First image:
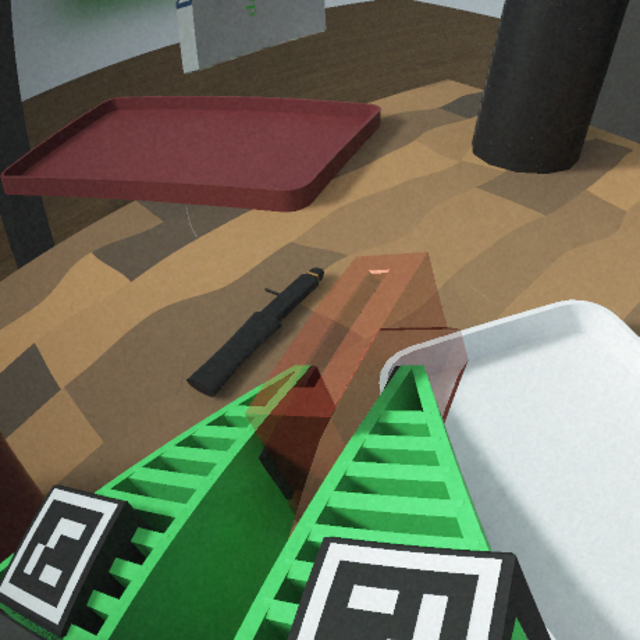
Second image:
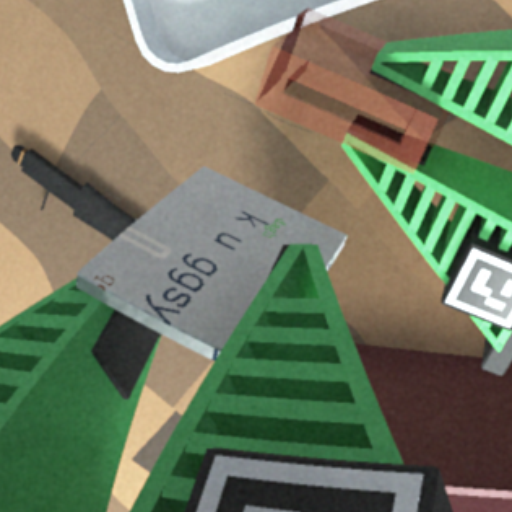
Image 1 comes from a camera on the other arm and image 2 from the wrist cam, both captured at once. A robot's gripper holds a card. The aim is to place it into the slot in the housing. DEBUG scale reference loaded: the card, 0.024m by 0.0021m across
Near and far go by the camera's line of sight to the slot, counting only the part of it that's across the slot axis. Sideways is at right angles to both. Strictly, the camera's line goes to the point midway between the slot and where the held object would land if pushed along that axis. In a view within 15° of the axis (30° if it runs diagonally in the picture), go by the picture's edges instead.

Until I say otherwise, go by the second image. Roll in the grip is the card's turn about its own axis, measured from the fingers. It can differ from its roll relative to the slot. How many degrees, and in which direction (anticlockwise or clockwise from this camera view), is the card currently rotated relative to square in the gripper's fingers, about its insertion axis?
27.8°, clockwise
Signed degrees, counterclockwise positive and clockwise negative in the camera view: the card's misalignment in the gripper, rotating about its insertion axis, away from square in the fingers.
-27.8°
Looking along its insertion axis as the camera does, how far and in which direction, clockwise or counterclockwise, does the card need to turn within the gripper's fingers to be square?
It needs to turn 27.8° counterclockwise in the fingers.
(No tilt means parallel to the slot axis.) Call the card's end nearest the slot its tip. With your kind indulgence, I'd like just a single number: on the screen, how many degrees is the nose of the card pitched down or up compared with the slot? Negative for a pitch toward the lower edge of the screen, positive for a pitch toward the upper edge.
-5.7°
